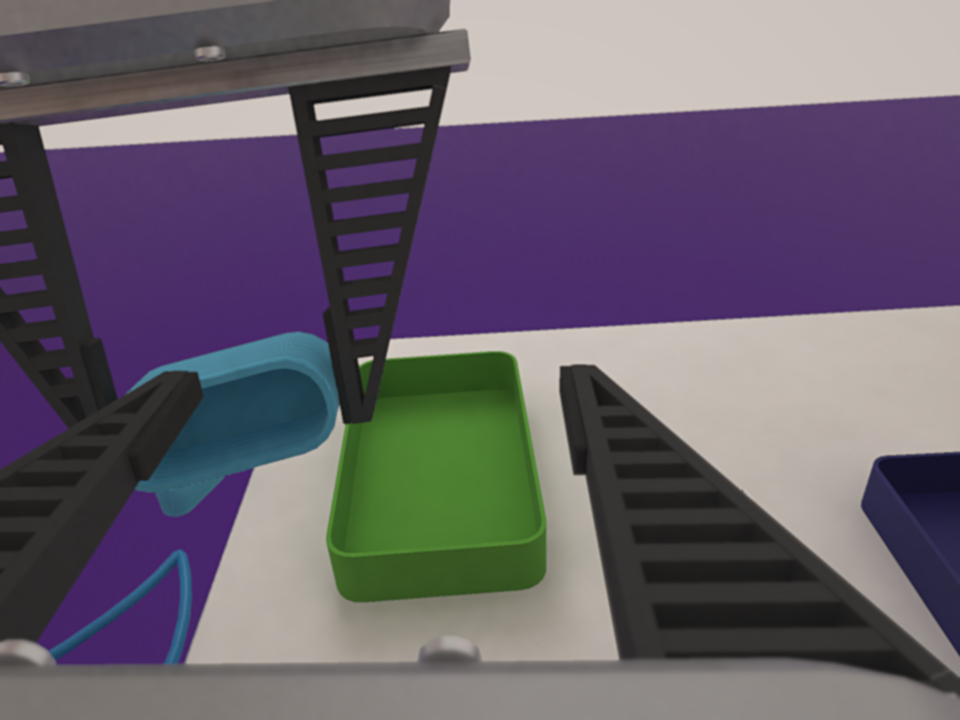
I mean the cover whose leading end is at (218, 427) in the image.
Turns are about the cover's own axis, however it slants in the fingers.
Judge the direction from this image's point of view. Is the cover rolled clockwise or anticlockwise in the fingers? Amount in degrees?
6.7° anticlockwise
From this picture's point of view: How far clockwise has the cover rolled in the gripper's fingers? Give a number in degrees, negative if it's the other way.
-6.7
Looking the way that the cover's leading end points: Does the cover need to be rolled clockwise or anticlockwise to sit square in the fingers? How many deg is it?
6.7° anticlockwise
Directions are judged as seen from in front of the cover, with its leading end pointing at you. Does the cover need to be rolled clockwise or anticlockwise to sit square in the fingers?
Clockwise
